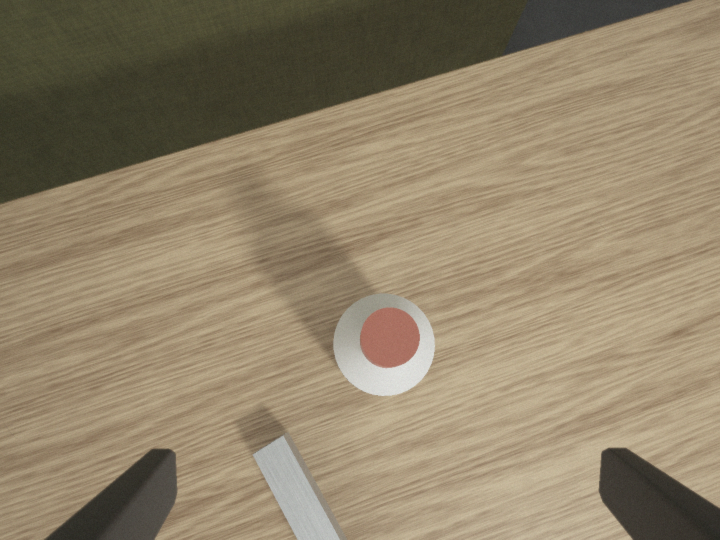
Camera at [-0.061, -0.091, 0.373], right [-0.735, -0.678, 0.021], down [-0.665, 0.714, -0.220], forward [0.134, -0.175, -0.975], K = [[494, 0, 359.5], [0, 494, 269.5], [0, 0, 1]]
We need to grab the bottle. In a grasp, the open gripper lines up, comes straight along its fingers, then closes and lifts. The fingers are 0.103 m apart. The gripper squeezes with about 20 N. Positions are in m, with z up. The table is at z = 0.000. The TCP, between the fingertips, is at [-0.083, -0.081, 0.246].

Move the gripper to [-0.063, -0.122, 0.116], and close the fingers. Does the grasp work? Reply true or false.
true
